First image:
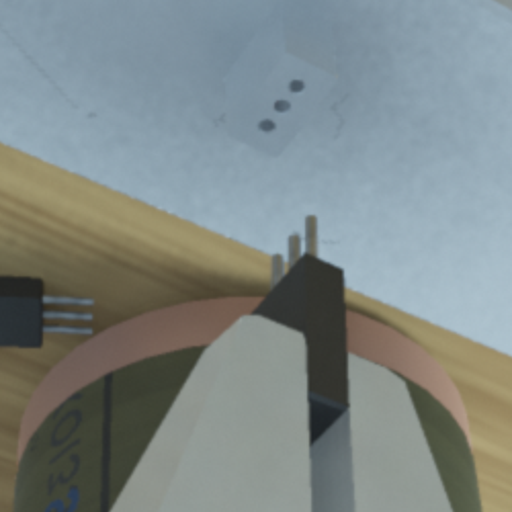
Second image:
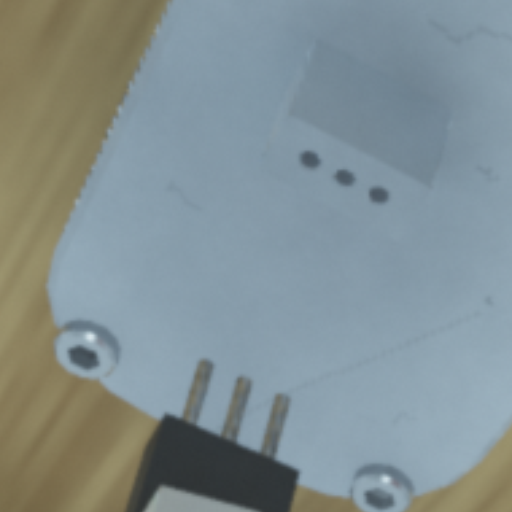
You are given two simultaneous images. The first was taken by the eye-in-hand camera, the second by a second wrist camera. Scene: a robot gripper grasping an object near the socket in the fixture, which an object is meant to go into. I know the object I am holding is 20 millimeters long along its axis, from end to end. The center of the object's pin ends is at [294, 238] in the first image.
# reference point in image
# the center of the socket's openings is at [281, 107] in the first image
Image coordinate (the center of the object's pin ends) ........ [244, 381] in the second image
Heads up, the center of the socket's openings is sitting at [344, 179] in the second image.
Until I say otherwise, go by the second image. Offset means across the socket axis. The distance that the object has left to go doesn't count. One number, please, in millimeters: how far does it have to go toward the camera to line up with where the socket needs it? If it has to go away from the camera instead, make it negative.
+0.6 mm

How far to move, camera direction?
0.6 mm toward the camera.

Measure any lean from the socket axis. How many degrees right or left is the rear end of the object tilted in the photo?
2° right.

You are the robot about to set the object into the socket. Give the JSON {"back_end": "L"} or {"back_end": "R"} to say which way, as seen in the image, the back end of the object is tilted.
{"back_end": "R"}

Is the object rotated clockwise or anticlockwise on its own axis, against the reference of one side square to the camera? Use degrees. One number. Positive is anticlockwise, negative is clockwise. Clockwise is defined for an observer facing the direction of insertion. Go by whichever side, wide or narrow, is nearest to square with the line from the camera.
-11

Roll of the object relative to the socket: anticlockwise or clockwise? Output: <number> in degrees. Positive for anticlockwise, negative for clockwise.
0

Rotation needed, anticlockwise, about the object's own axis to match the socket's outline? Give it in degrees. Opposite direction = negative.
0
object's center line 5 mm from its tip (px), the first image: [294, 283]
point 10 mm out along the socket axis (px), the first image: [287, 182]
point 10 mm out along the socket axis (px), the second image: [309, 282]
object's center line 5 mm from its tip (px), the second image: [226, 444]
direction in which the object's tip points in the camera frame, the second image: [0.17, -0.82, 0.55]
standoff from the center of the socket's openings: 19.1 mm
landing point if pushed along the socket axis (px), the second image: [315, 176]
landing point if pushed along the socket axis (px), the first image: [282, 89]

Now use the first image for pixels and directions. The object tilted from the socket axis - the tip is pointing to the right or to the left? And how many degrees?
3° right
